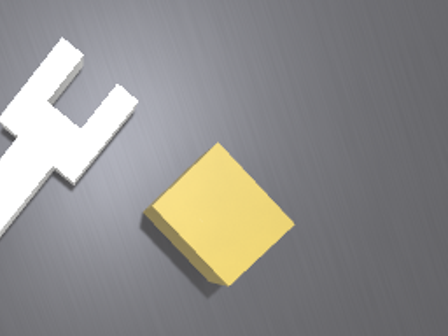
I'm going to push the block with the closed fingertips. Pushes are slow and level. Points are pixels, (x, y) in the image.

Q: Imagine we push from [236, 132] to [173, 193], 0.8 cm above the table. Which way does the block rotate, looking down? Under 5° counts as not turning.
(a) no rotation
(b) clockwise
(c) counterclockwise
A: c
